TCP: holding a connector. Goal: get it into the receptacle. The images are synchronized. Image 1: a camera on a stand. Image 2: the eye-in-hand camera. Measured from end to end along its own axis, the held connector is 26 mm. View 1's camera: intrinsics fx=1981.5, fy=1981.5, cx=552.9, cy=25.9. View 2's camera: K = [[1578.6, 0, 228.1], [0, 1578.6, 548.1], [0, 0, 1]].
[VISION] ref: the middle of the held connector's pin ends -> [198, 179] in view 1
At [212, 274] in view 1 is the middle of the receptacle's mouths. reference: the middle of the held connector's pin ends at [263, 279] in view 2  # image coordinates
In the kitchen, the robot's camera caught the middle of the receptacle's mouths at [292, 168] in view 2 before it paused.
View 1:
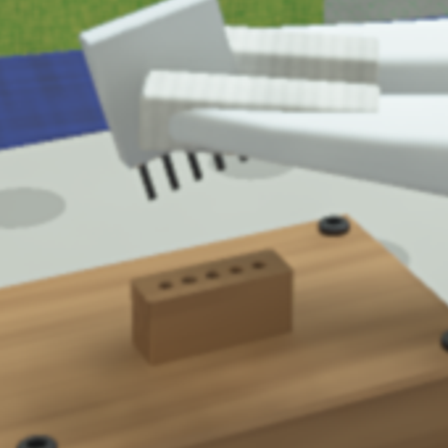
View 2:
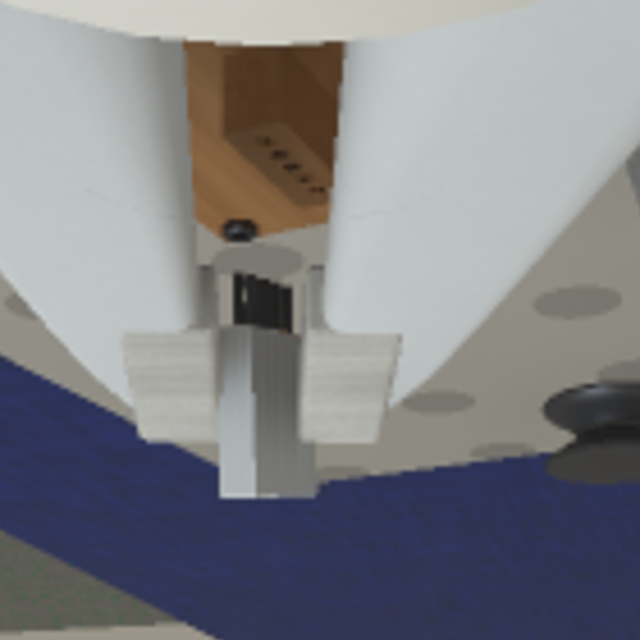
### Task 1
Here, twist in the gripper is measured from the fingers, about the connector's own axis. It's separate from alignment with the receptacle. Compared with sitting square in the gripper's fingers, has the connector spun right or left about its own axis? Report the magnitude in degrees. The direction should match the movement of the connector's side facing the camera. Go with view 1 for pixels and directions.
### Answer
24° right
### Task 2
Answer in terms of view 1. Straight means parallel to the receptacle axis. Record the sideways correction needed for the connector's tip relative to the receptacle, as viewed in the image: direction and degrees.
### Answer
Left, 15°
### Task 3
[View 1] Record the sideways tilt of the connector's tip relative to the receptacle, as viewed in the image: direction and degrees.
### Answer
Right, 15°
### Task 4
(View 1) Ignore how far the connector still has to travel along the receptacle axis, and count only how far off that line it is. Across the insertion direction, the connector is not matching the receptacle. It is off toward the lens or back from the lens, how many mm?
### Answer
Back from the lens, 4 mm.
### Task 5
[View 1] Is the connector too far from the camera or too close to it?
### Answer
Too far from the camera, by 4 mm.
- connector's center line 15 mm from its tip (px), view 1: [169, 85]
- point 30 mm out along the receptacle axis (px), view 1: [209, 78]
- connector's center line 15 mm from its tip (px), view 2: [267, 405]
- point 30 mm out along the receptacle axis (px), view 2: [292, 408]
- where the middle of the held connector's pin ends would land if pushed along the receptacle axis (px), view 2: [263, 175]
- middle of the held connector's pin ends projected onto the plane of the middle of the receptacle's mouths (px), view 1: [200, 263]
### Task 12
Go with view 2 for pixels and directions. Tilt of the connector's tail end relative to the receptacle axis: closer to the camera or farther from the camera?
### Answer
farther
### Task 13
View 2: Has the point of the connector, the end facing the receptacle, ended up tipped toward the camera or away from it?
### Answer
Toward the camera
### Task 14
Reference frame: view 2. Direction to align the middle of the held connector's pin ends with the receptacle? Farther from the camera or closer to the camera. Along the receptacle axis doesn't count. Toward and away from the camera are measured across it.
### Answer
closer
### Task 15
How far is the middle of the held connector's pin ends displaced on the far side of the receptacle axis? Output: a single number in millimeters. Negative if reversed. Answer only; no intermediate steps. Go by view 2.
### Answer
2
